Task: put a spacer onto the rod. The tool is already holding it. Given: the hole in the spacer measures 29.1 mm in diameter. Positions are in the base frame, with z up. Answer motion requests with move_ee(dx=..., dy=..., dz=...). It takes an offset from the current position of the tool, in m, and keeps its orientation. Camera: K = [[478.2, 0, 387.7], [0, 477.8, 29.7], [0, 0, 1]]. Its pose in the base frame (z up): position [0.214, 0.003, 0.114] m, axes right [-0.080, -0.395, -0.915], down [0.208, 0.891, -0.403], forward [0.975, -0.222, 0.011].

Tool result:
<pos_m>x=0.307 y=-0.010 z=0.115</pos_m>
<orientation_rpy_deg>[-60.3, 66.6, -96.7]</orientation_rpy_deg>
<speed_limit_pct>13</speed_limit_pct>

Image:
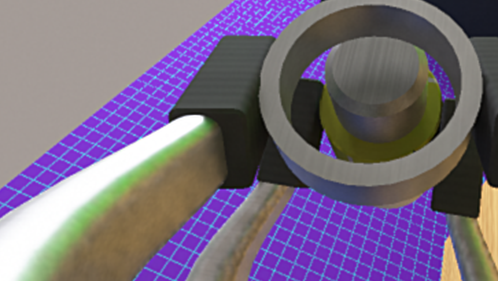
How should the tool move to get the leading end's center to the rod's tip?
move_ee(dx=0.014, dy=-0.009, dz=0.003)
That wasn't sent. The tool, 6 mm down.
move_ee(dx=0.000, dy=0.000, dz=-0.006)
